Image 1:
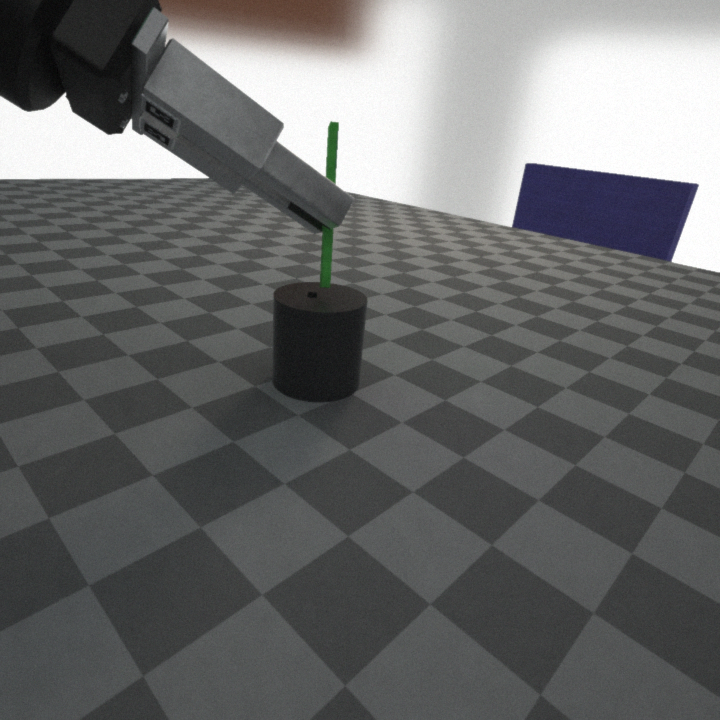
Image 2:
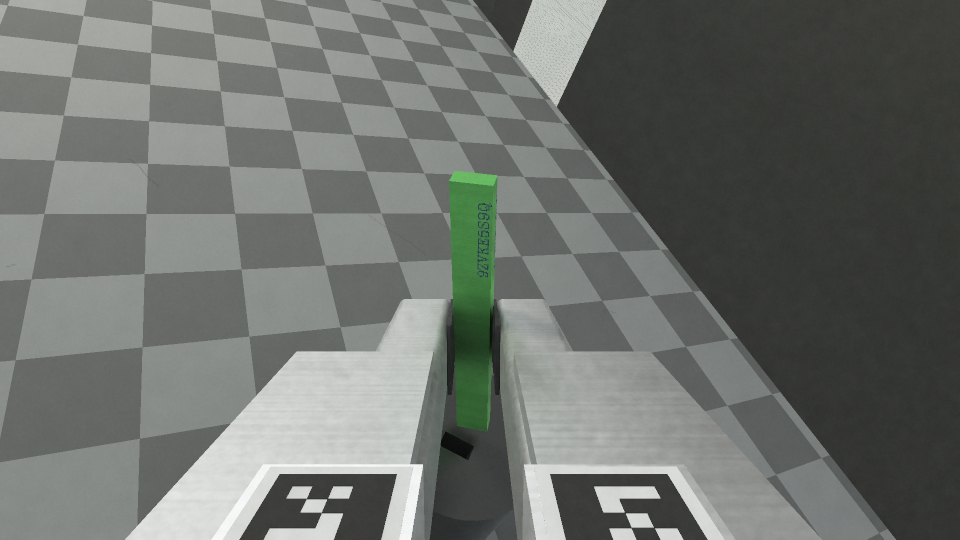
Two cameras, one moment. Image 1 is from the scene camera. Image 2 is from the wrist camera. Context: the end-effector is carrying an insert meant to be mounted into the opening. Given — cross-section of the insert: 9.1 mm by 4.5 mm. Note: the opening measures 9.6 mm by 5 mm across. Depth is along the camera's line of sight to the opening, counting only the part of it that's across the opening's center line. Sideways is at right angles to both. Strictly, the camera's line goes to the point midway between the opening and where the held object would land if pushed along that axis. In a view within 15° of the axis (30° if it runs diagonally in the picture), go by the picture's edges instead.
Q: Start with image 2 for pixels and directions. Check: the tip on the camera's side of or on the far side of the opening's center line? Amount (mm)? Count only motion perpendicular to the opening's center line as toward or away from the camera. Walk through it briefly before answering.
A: Image 2: tip at (473, 422), opening at (456, 445)
Image 1: tip at (324, 287), opening at (312, 295)
Let g be the gap along the axis, d the offset away from image 2's camera, and s the offset to the right in image 2
s ≈ 0.5 mm
In image 2 it looks 8.2 mm out along the axis: 0.51 g + 0.86 d = 8.2
In image 1 it looks 4.3 mm out along the axis: 0.95 g - 0.05 d - 0.31 s = 4.3
Solving: g = 5.0 mm, d = 6.5 mm
So: 6.5 mm to the far side
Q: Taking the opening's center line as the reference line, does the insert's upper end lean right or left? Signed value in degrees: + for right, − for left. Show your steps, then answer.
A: Tip at (473, 422)
50 mm back along its center line: (473, 296)
If it were straight, that would be at (538, 320)
The difference has a component of 67.9 px left
At about 4.2 px/mm, that's 67.9 / 4.2 = 16.2 mm
Its upper end leans asin(16.2 / 50) = 19° that way, so its tip points right
So: -19
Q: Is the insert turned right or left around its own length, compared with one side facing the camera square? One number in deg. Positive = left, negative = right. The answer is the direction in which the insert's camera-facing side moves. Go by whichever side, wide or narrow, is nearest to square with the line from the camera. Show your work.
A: Across its tip, its midline runs from (458, 419) to (488, 425)
Square to the camera, that would run from (458, 422) to (488, 422)
So it's rolled about 13° left
So: 13
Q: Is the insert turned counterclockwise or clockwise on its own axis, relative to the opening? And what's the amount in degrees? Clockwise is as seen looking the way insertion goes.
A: 7 degrees counterclockwise
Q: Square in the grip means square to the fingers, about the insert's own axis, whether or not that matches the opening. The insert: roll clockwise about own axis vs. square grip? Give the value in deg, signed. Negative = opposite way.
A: 13
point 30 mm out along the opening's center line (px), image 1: (315, 238)
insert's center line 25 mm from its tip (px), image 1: (327, 239)
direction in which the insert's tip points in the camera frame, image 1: [-0.06, 0.99, 0.11]
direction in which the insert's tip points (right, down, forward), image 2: [0.00, 0.79, 0.61]
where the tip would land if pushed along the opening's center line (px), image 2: (468, 430)
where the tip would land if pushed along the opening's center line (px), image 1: (324, 296)
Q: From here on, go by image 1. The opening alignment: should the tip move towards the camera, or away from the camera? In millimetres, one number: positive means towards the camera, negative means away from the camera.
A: -1.4
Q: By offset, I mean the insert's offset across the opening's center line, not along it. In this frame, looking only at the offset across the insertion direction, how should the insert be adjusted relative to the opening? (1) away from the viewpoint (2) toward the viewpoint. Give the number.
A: 1
